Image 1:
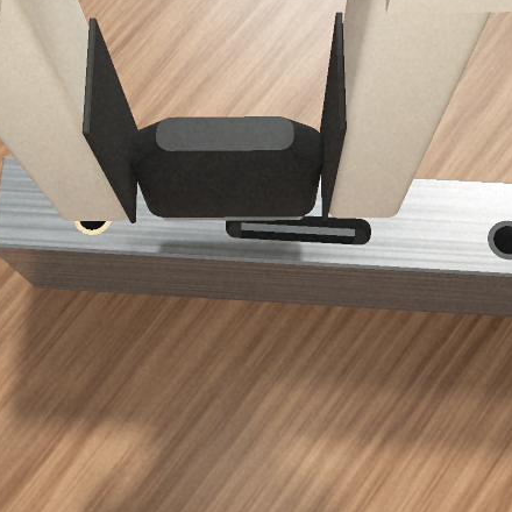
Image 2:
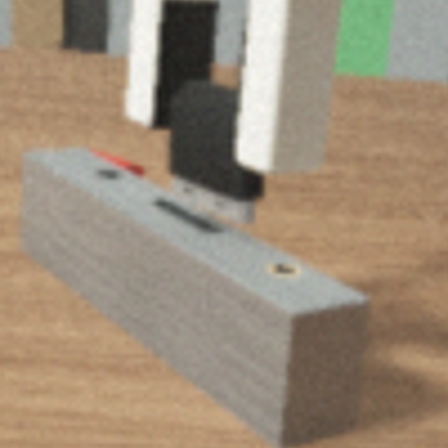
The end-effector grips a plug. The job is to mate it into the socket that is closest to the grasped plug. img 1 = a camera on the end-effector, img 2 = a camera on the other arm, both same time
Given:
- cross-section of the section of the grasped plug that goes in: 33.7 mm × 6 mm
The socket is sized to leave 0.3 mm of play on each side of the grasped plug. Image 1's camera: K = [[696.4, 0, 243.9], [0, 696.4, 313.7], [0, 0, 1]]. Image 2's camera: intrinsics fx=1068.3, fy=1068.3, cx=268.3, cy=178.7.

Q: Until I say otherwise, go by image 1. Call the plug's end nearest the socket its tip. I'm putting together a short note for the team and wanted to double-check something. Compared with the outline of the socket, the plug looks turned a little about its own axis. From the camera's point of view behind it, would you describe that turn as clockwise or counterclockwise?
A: Counterclockwise
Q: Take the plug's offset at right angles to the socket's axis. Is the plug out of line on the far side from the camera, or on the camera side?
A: On the far side from the camera, 2.1 mm.
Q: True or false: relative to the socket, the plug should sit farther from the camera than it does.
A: False
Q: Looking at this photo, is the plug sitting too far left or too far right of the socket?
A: It's sitting too far left.
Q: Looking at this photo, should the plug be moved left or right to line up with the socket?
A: It should be moved right.
